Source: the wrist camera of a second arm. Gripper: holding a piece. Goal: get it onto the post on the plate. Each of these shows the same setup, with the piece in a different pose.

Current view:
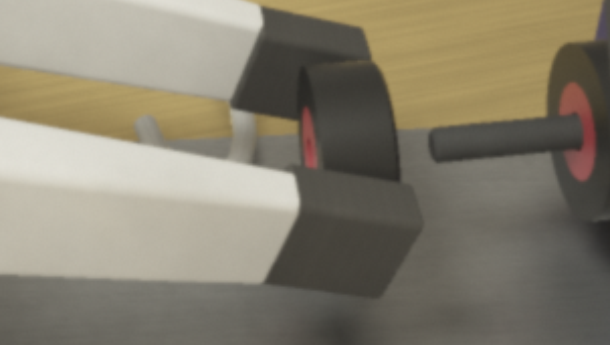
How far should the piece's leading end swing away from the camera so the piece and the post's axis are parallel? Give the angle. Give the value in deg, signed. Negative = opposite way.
0
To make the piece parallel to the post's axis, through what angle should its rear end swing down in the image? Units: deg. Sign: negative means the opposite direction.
0
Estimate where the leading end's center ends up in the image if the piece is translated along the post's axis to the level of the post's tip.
[431, 145]
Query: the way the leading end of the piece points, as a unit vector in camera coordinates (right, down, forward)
[0.99, -0.09, 0.11]

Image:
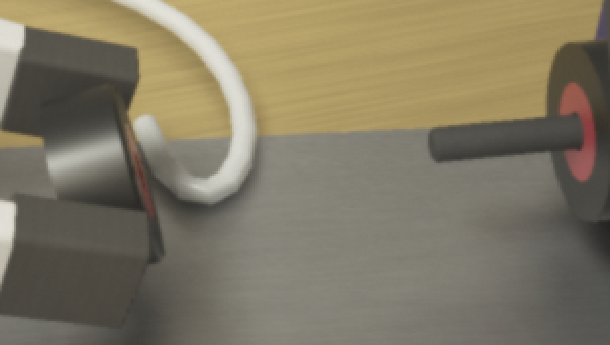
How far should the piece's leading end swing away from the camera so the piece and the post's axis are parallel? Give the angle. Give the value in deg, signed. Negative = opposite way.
2
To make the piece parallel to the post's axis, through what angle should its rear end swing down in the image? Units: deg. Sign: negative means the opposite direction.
-11
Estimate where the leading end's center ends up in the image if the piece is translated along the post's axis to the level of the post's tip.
[429, 143]
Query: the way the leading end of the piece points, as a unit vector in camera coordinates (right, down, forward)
[0.96, -0.27, 0.08]

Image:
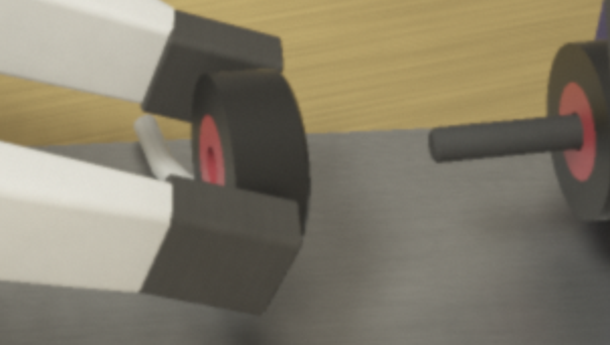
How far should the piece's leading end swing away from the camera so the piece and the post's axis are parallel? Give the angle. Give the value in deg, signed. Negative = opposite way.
-11
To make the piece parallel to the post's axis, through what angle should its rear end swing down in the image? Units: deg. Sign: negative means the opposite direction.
0
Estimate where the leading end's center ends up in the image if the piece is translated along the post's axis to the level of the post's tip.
[431, 145]
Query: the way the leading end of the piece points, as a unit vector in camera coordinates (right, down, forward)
[0.95, -0.08, 0.29]

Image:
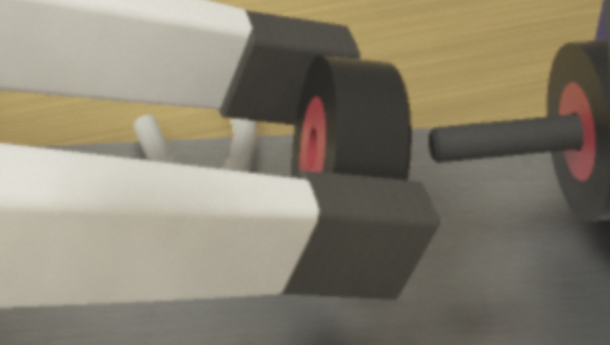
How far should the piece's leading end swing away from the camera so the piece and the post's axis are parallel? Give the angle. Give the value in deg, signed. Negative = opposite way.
-7
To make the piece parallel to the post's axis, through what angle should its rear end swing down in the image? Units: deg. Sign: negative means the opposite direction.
10
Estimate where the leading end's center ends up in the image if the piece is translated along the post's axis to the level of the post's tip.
[434, 148]
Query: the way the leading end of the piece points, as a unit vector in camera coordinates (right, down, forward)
[0.97, 0.09, 0.21]

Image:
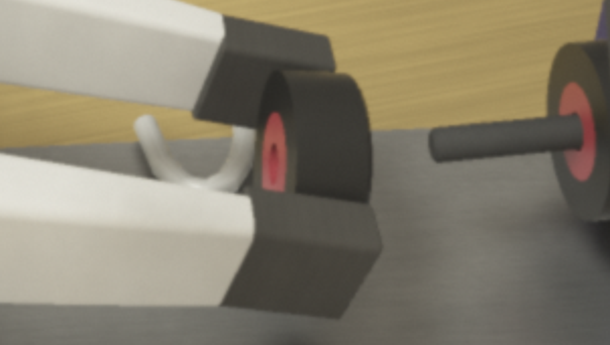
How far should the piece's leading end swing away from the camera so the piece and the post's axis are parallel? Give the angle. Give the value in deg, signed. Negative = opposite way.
-8
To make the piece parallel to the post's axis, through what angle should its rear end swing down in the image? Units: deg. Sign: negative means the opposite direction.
7
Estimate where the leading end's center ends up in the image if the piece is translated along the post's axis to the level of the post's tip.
[436, 157]
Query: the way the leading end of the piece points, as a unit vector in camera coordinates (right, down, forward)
[0.97, 0.04, 0.24]

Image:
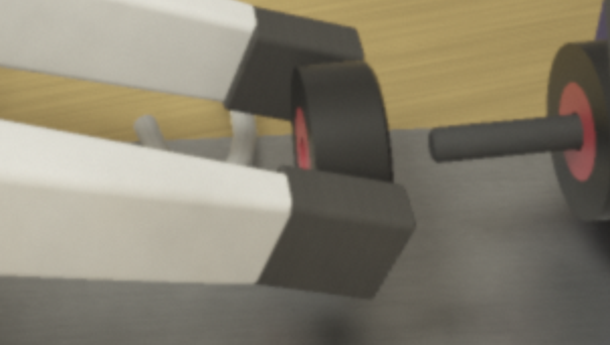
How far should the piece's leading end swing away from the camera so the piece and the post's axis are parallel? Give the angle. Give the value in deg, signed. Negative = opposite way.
0
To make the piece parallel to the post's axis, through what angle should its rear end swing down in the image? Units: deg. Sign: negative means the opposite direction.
0
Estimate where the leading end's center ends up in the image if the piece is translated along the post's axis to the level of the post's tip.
[431, 145]
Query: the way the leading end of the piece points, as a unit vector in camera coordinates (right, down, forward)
[0.99, -0.09, 0.11]

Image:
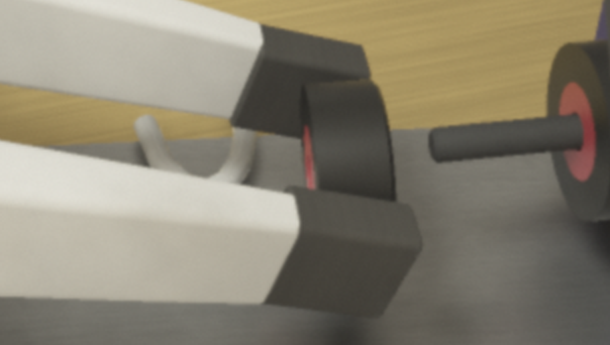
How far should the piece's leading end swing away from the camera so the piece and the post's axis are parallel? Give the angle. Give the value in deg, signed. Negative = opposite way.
2
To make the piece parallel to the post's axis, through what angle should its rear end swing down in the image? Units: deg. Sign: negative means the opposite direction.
1
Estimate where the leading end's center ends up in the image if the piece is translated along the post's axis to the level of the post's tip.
[432, 164]
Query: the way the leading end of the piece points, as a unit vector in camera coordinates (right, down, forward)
[0.99, -0.08, 0.07]

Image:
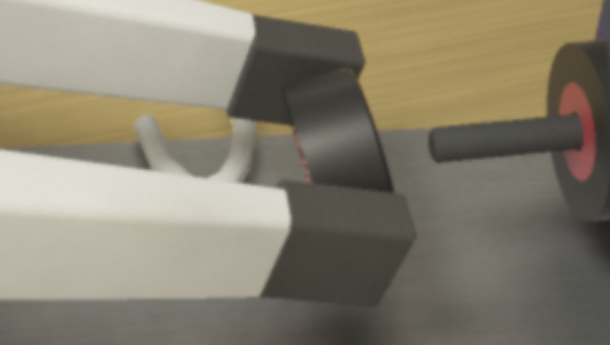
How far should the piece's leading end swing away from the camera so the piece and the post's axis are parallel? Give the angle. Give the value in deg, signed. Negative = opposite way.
5
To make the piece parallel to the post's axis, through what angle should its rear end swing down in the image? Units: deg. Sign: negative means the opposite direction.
-11
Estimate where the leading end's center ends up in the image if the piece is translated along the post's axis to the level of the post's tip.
[429, 148]
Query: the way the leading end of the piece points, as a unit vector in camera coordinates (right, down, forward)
[0.96, -0.28, 0.03]
